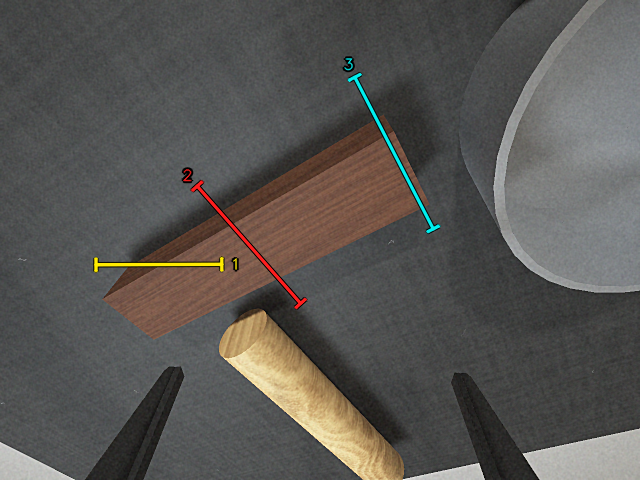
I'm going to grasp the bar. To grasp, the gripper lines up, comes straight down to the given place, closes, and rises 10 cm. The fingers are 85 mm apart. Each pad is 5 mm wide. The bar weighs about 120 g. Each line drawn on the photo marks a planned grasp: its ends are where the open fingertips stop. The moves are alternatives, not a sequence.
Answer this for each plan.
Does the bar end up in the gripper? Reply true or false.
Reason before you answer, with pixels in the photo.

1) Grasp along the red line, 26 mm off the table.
Open fingertips: (197, 186) and (300, 303)
Way in: clear.
The fingers overlap it by 3 mm from their tips.
Width at the pads: 38 mm
Once gripped, the pads press on it head-on.
Weight: about 120 g
Center of mass: (254, 241), 2 mm horizontally from the middle of where it's gripped
The pads can hold that.
Answer: true

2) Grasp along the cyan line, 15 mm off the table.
Open fingertips: (354, 77) and (433, 228)
Way in: clear.
The fingers overlap it by 14 mm from their tips.
Width at the pads: 38 mm
Once gripped, the pads press on it head-on.
Weight: about 120 g
Center of mass: (254, 241), 85 mm horizontally from the middle of where it's gripped
The pads can hold that.
Answer: true
